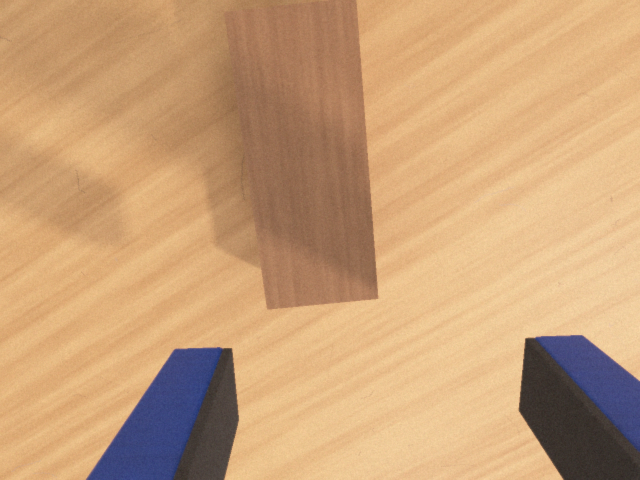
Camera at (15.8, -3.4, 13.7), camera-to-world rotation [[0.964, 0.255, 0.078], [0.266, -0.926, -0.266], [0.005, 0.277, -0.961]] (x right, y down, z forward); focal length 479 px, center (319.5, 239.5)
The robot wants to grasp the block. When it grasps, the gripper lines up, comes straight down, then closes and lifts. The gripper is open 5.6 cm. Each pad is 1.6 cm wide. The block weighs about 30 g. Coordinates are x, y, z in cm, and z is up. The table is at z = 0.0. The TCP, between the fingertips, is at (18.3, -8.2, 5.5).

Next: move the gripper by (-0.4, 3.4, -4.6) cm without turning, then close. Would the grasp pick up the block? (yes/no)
no

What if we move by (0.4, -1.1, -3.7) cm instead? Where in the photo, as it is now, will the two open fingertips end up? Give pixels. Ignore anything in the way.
(264, 345) and (467, 338)

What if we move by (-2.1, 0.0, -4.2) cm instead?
(186, 280) and (388, 273)
